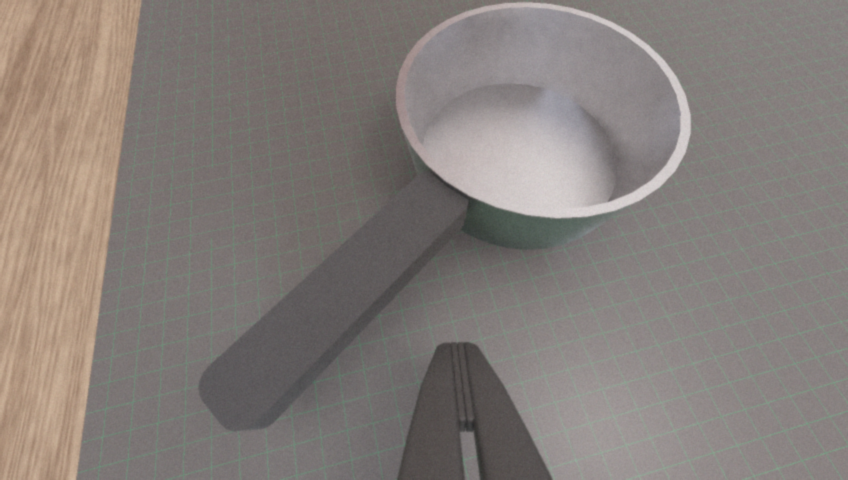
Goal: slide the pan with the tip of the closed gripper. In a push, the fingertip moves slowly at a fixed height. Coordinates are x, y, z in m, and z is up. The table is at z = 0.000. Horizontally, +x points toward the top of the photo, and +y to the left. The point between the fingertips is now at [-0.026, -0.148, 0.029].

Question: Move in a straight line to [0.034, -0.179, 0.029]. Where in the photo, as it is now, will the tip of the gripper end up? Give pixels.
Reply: [531, 187]

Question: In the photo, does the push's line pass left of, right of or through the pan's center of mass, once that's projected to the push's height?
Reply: Right of it

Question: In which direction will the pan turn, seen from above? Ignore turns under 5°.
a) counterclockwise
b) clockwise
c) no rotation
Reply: a
